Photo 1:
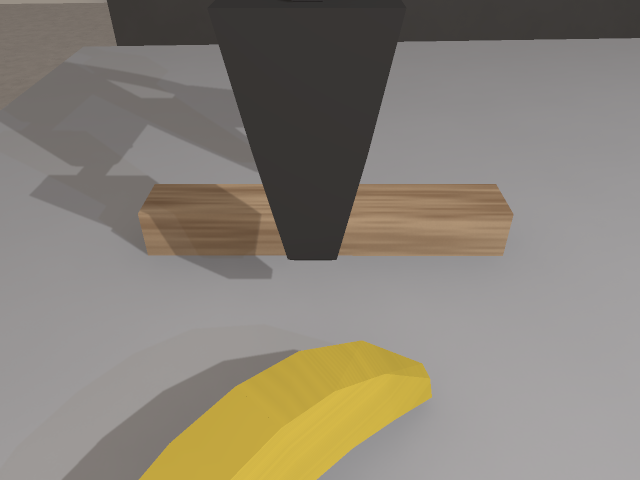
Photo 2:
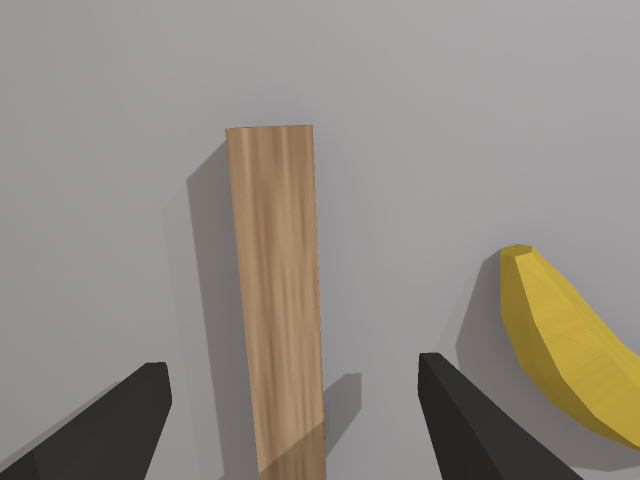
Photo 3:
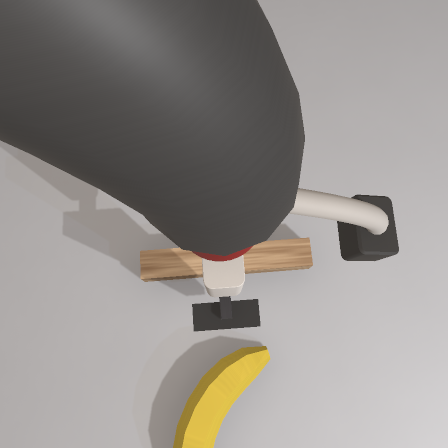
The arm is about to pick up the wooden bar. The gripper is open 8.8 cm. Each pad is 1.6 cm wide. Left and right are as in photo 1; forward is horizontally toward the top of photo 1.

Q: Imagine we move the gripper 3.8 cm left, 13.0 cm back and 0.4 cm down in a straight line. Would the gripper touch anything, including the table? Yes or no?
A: Yes
